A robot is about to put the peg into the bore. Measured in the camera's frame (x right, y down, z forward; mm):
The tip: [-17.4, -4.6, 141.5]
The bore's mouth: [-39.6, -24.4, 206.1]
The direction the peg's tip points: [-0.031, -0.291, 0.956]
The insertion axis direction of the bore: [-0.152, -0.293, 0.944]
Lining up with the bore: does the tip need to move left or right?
left

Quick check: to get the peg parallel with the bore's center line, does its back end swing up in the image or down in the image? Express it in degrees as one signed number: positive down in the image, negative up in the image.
+0.3

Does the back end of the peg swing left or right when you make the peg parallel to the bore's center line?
right

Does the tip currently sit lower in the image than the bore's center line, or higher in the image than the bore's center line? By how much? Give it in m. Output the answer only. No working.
higher, 0.0002 m
